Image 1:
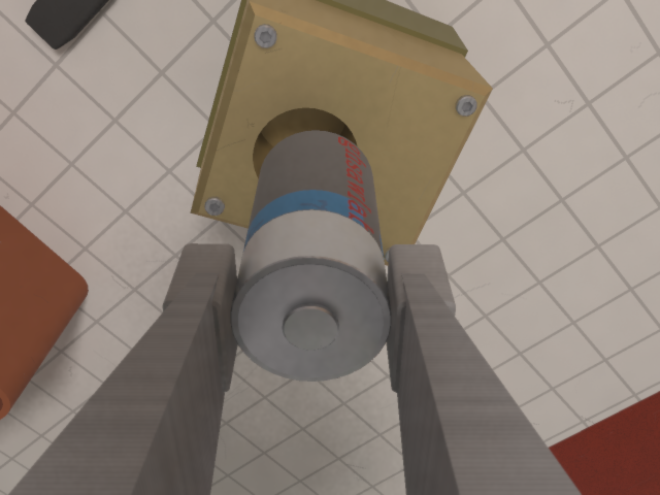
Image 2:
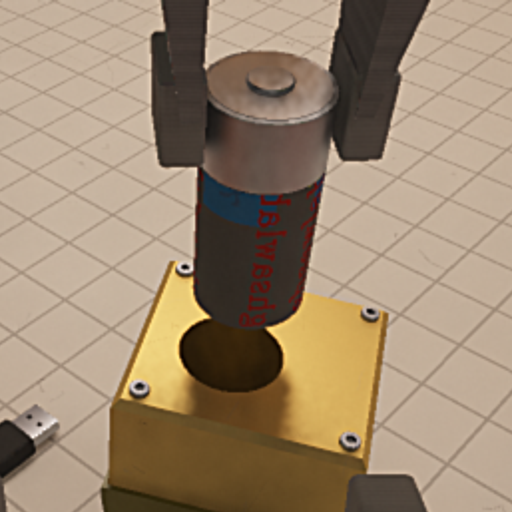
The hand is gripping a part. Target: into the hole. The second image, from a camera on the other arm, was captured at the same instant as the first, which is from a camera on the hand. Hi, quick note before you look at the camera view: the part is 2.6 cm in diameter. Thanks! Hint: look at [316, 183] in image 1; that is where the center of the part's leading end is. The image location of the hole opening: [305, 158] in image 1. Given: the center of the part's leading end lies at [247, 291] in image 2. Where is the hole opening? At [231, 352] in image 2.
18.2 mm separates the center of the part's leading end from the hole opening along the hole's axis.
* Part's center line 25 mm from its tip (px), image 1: [314, 241]
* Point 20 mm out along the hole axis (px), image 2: [243, 291]
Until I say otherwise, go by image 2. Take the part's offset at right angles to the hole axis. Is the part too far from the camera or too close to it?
Too far from the camera, by 2.4 mm.
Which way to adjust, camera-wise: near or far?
Near.
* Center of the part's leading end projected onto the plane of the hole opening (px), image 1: [312, 151]
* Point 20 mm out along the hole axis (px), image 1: [309, 195]
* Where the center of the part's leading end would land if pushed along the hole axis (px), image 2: [236, 347]
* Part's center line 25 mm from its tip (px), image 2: [257, 200]
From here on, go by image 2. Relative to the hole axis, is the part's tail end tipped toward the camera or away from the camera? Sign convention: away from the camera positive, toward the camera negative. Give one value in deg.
-1.4
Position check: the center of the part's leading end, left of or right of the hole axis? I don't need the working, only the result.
Right
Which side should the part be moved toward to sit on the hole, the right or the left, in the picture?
left
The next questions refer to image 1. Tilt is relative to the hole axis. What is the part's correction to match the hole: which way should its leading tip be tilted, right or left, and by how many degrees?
Left, 4.1 degrees
